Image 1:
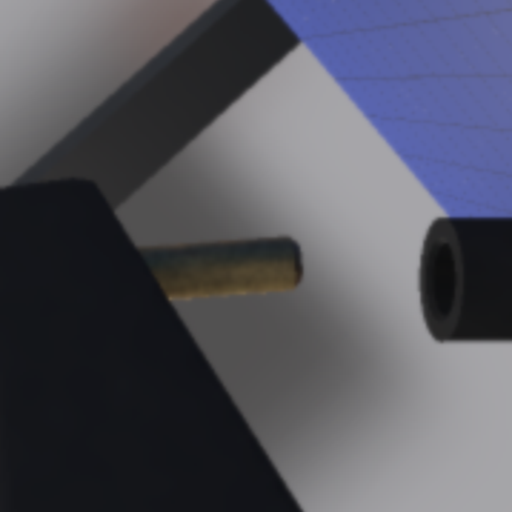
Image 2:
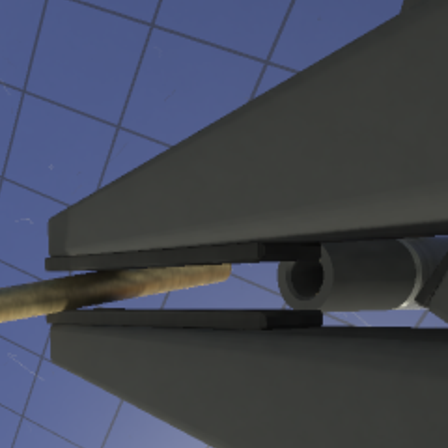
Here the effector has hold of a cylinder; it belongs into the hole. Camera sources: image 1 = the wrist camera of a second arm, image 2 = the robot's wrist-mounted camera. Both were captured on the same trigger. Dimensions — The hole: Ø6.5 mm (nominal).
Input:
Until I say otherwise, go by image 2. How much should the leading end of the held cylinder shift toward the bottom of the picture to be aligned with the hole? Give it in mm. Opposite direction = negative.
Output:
2
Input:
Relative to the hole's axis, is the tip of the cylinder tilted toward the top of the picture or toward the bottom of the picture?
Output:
Up
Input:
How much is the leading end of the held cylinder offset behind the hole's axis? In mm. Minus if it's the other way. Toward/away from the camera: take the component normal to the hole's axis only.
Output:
1
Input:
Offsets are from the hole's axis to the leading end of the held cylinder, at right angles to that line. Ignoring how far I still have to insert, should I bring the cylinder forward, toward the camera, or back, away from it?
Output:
I should bring it forward.
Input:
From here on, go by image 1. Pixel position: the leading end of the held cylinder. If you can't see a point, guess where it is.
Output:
(299, 262)
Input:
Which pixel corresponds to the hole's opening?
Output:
(440, 279)
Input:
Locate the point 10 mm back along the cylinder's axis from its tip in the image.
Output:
(182, 271)
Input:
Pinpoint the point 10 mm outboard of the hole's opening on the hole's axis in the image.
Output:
(331, 279)
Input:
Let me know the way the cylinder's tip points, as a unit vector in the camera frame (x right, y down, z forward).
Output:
[0.99, -0.07, 0.12]
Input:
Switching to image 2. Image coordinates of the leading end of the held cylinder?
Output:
(224, 264)
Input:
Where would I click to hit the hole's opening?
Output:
(304, 275)
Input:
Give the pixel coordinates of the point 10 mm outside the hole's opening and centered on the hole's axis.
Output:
(246, 276)
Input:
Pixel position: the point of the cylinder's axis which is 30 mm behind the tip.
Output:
(37, 298)
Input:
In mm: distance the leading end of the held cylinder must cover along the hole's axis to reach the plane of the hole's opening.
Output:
13 mm
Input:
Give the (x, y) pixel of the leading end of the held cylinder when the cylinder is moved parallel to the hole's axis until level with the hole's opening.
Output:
(300, 263)
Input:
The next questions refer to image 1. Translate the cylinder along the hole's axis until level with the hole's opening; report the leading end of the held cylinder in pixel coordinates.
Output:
(445, 262)
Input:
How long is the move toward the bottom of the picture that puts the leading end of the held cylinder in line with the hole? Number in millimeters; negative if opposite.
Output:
1
